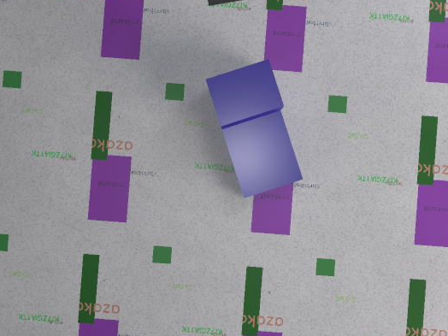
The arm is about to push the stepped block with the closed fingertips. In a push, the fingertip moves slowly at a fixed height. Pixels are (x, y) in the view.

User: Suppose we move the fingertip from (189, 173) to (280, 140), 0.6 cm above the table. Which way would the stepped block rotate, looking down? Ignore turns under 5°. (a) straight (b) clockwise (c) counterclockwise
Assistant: c
